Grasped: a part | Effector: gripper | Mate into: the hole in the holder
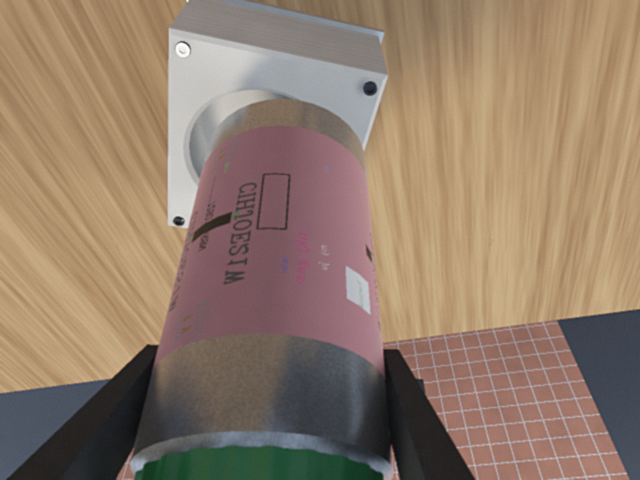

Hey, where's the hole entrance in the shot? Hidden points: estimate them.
(260, 160)

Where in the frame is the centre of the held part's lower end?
(287, 164)

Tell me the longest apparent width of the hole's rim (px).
145

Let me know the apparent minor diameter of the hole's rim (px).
121

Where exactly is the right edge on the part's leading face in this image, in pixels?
(357, 174)

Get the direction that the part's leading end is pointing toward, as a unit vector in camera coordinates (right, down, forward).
[0.00, -0.76, 0.65]

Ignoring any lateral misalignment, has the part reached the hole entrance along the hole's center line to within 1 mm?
no

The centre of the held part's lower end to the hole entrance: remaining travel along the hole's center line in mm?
20.9 mm

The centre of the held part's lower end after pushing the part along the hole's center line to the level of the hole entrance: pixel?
(289, 135)

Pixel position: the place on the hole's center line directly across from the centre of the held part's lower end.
(255, 189)

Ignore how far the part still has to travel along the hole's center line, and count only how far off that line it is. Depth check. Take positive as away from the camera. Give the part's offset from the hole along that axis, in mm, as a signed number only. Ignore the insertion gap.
-13.7

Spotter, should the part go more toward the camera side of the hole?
No

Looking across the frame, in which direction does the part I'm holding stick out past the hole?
To the right.

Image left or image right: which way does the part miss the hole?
Image right

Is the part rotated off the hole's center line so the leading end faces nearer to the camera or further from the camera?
nearer

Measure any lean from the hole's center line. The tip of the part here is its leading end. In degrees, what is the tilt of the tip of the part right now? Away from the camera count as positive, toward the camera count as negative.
-7°

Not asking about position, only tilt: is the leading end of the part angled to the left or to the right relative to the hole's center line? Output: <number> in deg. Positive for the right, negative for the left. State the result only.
-1

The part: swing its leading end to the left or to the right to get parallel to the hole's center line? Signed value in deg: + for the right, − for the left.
1
